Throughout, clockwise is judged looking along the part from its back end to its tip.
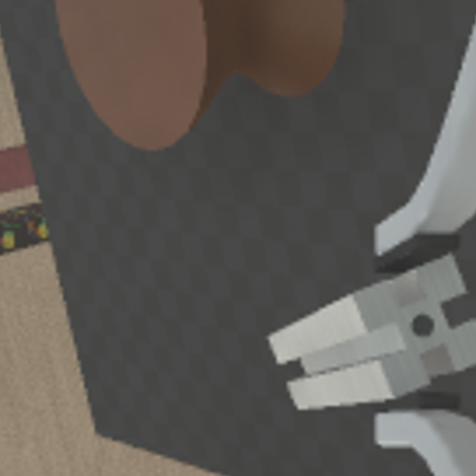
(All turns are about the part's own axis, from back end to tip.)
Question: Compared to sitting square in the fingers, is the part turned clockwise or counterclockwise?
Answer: Counterclockwise

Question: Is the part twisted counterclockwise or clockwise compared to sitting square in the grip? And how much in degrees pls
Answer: Counterclockwise, 23°
